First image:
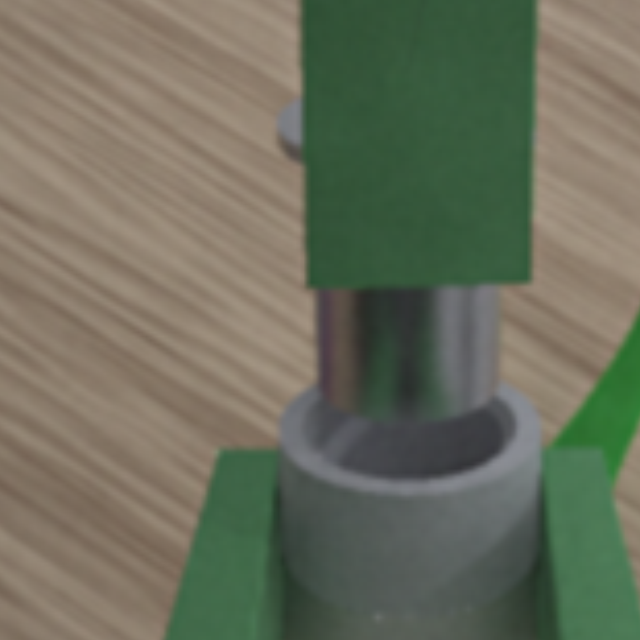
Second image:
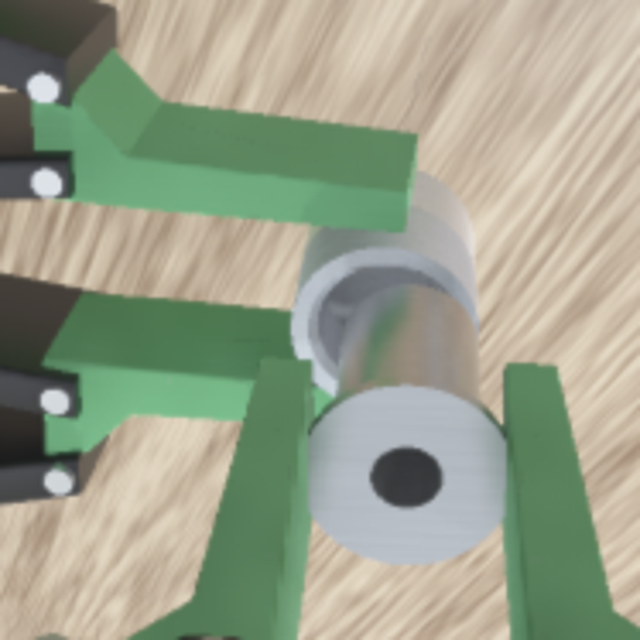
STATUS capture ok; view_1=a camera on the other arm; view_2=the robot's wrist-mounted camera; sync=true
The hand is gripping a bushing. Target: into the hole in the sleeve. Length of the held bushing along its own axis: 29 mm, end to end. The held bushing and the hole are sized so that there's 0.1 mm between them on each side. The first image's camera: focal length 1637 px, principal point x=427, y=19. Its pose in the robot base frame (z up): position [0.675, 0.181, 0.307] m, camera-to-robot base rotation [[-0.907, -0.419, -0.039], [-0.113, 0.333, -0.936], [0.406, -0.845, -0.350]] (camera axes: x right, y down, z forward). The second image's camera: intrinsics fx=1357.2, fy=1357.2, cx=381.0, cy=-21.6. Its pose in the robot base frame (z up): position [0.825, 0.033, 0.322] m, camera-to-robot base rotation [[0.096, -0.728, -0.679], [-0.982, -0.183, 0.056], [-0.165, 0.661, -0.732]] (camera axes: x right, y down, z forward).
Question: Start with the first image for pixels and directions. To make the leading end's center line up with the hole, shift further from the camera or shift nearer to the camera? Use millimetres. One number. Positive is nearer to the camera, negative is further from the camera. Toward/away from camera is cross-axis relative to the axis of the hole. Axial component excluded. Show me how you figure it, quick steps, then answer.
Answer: The first image: leading end at x=408, y=377, hole at x=409, y=423
The second image: leading end at x=410, y=344, hole at x=384, y=330
Let g be the gap along the axis, d the offset away from the first image's camera, and s the offset to the right in the first image
s ≈ -0.1 mm
In the first image it looks 4.8 mm out along the axis: 0.87 g + 0.49 d = 4.8
In the second image it looks 3.8 mm across the axis (right is positive): 1.0 d + 0.02 s = 3.8
Solving: g = 3.4 mm, d = 3.8 mm
Final answer: 3.8
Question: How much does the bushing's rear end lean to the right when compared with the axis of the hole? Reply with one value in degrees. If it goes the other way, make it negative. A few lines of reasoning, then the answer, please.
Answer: Leading end at x=408, y=377
10 mm back along its center line: x=407, y=290
If it were straight, that would be at x=407, y=290
The difference has a component of 0.0 px to the left
At about 9.51 px/mm, that's 0.0 / 9.51 = 0.0 mm
Its rear end leans asin(0.0 / 10) = 0° that way
Final answer: 0
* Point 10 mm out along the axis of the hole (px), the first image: x=409, y=336
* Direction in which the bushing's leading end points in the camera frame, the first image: [0.00, 0.97, 0.26]
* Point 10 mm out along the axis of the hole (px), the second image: x=382, y=370
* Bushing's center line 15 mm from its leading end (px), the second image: x=408, y=408
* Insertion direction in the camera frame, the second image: [0.03, -0.31, 0.95]
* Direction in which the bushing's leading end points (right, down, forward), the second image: [0.03, -0.31, 0.95]
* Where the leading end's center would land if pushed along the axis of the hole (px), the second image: x=410, y=331
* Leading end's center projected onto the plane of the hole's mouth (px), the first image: x=408, y=406
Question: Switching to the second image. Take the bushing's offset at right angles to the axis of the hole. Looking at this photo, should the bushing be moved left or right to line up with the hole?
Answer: It should be moved left.
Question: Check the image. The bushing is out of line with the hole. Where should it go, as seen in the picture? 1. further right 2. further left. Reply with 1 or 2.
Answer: 2
